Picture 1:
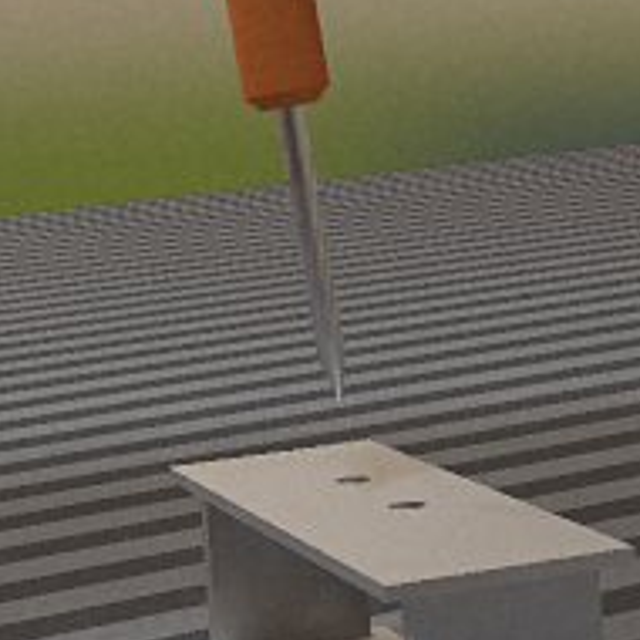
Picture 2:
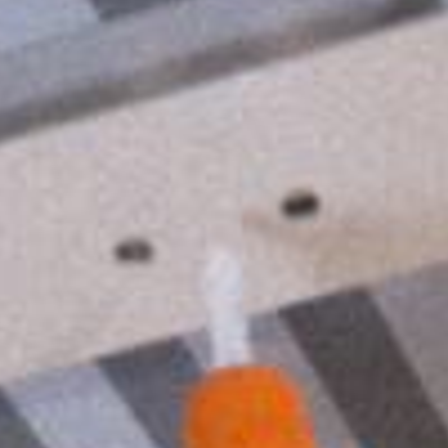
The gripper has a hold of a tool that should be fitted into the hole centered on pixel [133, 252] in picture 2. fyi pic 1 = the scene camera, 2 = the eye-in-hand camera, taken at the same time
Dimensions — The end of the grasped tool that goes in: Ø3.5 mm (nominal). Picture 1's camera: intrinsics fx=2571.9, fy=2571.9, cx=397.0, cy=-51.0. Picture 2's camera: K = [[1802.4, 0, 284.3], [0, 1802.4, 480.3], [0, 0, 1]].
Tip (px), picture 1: (339, 400)
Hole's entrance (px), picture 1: (408, 505)
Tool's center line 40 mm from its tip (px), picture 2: (243, 423)
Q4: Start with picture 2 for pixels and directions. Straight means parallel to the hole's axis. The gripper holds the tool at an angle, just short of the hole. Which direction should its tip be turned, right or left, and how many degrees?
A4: Right, 3 degrees
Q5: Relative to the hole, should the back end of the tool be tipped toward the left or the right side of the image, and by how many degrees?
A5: Toward the left side, 3 degrees
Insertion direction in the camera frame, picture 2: [-0.04, -0.59, 0.81]
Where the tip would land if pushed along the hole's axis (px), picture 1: (346, 495)
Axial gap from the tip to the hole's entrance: 11.9 mm
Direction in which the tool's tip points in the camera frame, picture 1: [0.17, 0.98, -0.07]
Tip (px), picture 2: (215, 247)
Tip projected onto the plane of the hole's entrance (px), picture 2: (215, 196)
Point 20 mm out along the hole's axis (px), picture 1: (396, 341)
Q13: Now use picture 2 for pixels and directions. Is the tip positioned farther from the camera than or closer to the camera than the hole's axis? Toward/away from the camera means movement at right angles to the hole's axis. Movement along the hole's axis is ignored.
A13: Closer
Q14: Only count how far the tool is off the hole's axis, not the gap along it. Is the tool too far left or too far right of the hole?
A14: right
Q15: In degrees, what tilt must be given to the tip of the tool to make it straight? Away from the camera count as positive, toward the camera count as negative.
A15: -6°
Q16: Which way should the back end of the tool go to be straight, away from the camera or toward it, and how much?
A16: Away from the camera, 6 degrees.
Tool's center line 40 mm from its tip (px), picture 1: (285, 85)
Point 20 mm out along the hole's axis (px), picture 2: (127, 343)
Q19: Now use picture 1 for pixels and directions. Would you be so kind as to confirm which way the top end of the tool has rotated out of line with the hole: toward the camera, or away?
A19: Away
